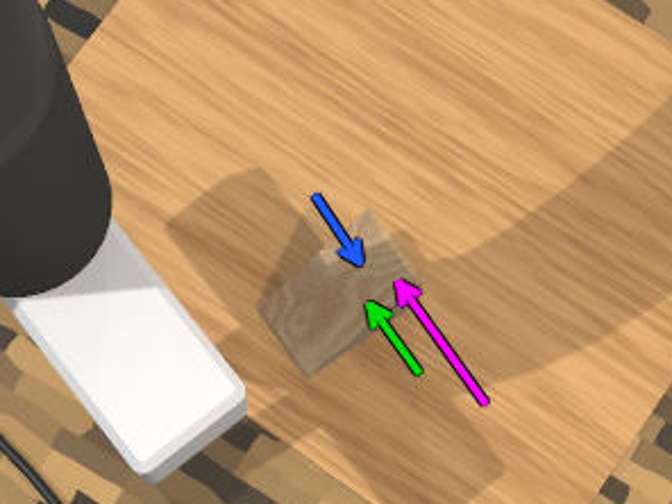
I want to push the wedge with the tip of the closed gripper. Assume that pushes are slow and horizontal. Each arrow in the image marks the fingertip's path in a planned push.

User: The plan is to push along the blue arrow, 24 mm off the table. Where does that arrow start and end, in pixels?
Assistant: From (316, 197) to (359, 261)

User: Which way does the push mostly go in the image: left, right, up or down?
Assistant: down

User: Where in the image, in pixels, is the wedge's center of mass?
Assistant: (351, 289)

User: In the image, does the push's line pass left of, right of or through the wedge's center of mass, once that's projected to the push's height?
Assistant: Right of it

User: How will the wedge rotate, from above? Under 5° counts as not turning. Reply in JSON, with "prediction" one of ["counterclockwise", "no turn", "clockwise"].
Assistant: {"prediction": "clockwise"}
